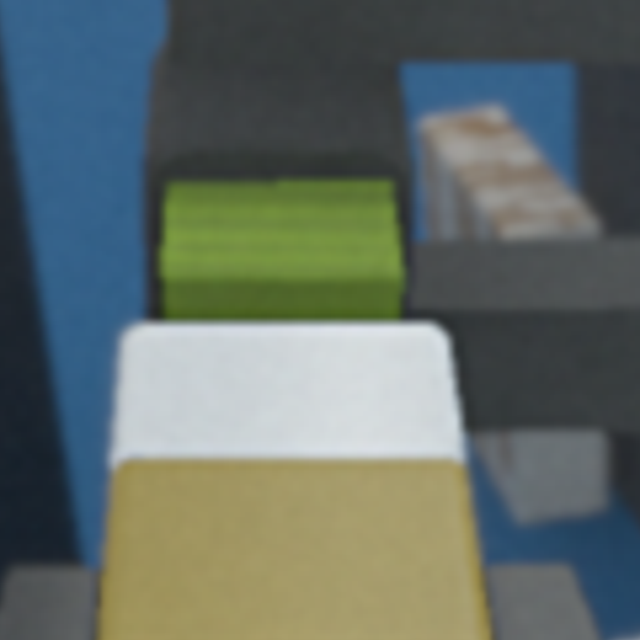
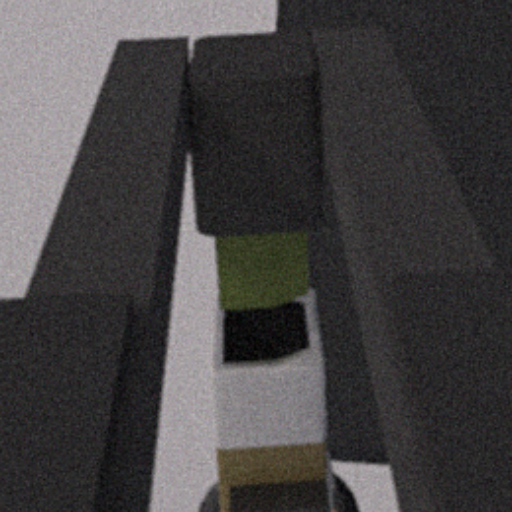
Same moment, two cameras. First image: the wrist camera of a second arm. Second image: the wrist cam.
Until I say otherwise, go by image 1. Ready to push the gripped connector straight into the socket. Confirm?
Yes. It's lined up and straight, so slide it straight in.
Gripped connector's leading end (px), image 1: (281, 375)
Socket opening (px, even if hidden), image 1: (282, 455)
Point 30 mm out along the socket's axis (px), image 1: (276, 244)
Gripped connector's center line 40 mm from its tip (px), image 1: (274, 129)
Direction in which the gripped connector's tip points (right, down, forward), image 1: [-0.01, 0.61, -0.79]
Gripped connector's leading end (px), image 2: (263, 276)
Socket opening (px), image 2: (265, 327)
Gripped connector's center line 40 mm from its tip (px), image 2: (251, 58)
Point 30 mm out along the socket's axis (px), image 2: (257, 174)
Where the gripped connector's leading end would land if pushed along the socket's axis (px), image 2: (265, 327)
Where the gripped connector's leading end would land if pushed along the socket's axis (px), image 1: (283, 456)
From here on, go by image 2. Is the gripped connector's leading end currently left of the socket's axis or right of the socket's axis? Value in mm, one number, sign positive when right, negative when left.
0.1
